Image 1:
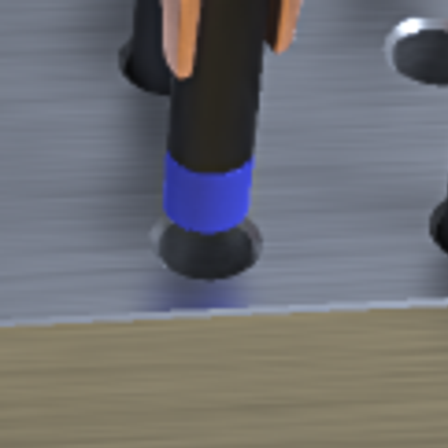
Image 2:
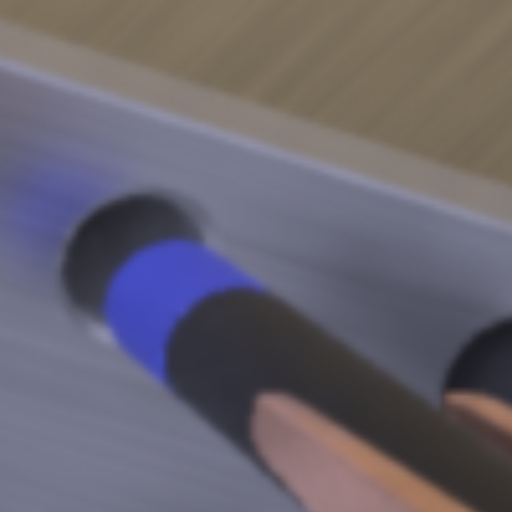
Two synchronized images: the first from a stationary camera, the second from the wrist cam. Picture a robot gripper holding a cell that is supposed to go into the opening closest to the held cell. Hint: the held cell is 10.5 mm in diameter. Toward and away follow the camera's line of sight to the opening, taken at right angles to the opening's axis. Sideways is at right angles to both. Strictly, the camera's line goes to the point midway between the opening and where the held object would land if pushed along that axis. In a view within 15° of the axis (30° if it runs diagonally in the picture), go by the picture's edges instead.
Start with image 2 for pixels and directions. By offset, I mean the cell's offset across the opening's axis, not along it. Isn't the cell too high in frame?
No
